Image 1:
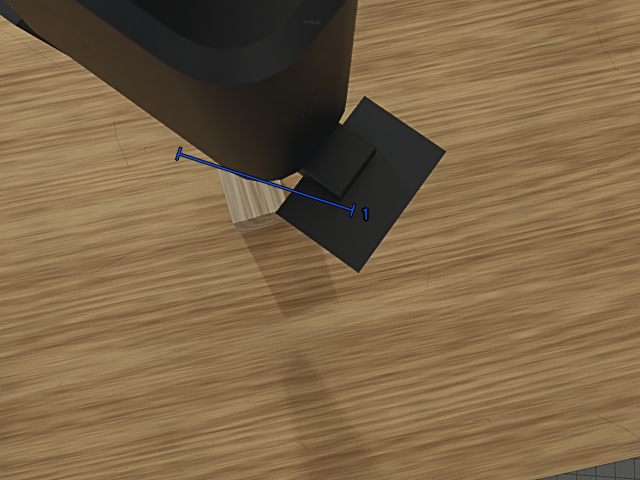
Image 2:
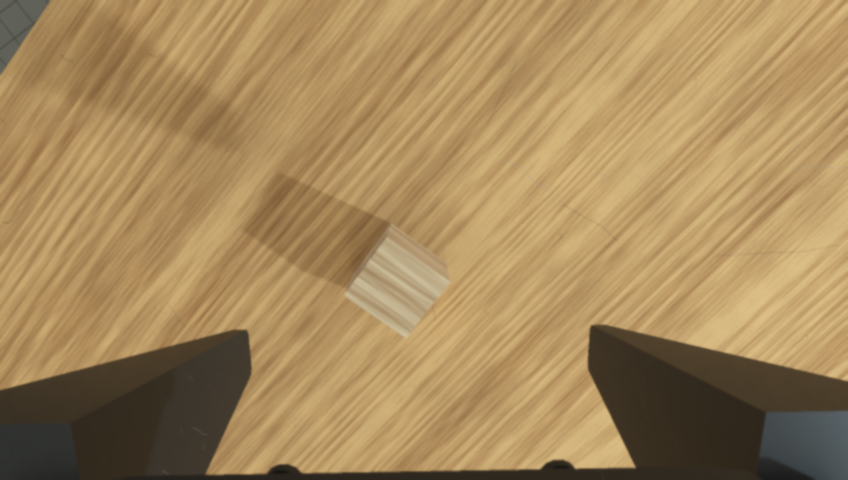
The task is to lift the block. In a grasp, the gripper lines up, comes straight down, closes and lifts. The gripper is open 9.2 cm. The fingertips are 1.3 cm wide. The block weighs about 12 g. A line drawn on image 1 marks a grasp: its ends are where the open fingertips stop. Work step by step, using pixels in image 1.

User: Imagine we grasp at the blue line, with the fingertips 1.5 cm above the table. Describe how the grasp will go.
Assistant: Open fingertips: [178, 153] and [352, 210]
Way in: clear.
The fingers overlap it by 1.2 cm from their tips.
Width at the pads: 3.5 cm
Once gripped, the pads press on it about 10° from head-on.
Weight: about 12 g
Center of mass: [255, 195], 0.8 cm horizontally from the middle of where it's gripped
The pads can hold that.
Answer: It's held firmly, and lifts cleanly.
